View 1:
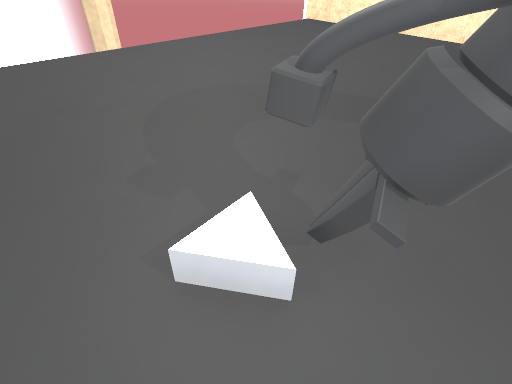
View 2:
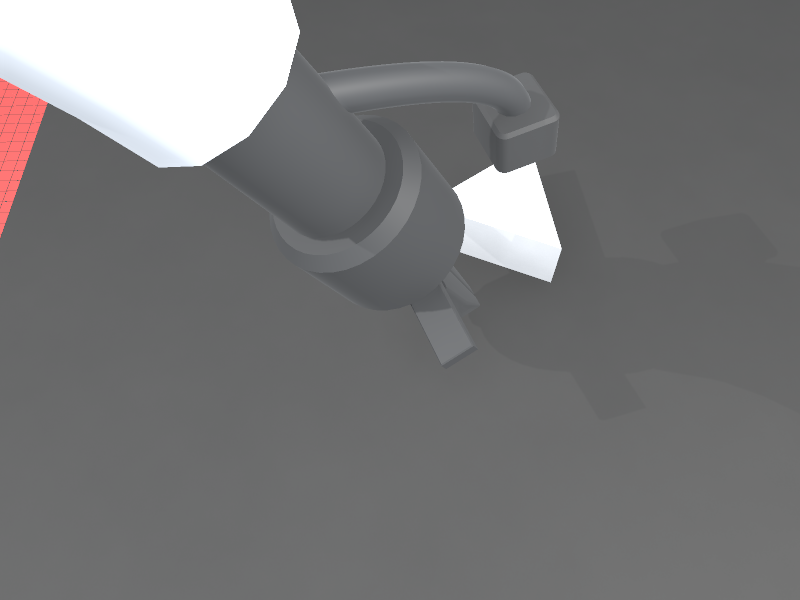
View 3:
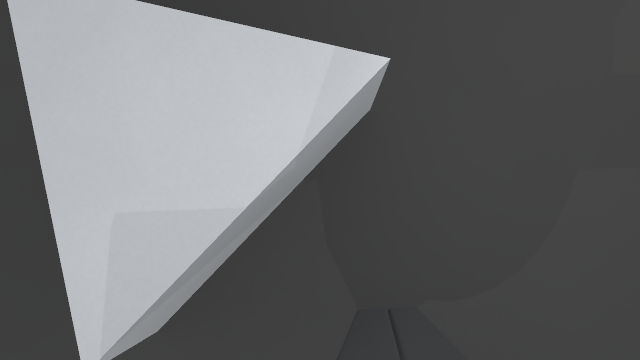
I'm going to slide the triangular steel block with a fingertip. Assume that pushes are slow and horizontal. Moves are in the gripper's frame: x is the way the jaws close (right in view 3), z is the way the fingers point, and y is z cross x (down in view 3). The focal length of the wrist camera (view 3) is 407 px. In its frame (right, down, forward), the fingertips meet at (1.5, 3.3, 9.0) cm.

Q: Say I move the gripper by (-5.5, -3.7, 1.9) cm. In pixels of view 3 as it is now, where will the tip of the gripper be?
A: (141, 153)

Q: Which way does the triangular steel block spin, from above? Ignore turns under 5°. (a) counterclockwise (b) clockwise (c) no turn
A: b
